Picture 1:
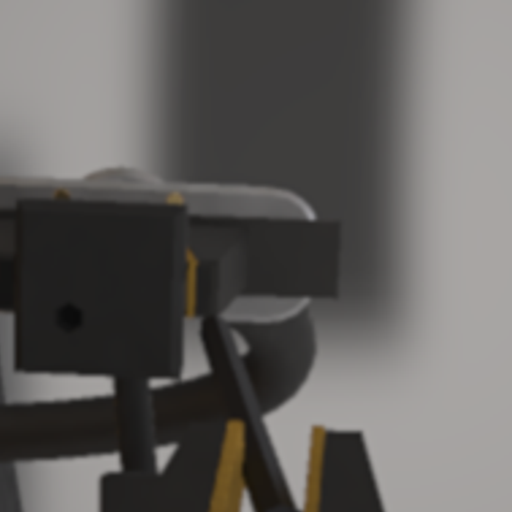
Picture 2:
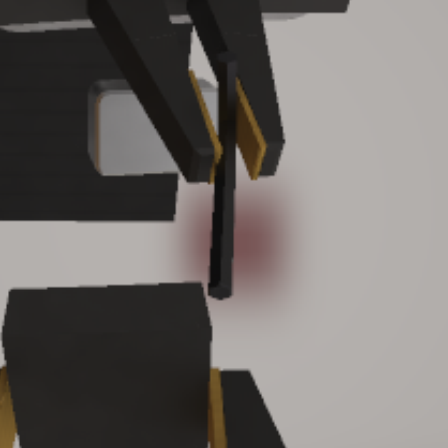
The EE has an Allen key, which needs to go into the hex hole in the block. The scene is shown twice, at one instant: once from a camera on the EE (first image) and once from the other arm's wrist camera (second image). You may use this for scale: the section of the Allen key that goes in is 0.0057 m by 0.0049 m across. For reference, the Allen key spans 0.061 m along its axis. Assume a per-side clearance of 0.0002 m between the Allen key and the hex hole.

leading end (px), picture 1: (213, 327)
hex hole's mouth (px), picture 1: (69, 318)
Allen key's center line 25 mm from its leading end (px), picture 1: (237, 400)
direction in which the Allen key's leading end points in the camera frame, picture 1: [-0.31, -0.37, 0.88]
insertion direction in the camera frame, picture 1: [-0.17, -0.07, 0.98]
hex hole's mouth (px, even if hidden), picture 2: (79, 334)
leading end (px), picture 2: (220, 293)
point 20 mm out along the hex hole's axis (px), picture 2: (81, 277)
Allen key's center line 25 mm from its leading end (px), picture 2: (223, 209)
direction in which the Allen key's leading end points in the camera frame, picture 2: [-0.07, 0.69, -0.72]
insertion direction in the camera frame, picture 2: [0.10, 0.44, -0.89]
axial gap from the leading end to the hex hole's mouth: 14.7 mm
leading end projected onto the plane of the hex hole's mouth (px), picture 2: (231, 335)
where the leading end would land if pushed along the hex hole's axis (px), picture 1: (213, 314)

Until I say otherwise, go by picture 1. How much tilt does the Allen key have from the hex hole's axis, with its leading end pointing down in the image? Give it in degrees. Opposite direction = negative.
-18

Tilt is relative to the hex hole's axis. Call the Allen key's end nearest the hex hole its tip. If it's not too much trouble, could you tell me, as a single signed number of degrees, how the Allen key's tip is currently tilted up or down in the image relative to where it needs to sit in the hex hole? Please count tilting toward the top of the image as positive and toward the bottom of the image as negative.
+18°

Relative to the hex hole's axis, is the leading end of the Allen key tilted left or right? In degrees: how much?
8 deg left

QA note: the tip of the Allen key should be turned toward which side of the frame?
Right

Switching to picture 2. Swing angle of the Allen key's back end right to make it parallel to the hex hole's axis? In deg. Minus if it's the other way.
-11

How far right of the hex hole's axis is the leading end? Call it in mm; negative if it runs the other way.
28.3

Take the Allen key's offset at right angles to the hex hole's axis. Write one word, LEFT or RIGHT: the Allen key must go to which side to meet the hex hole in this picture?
LEFT
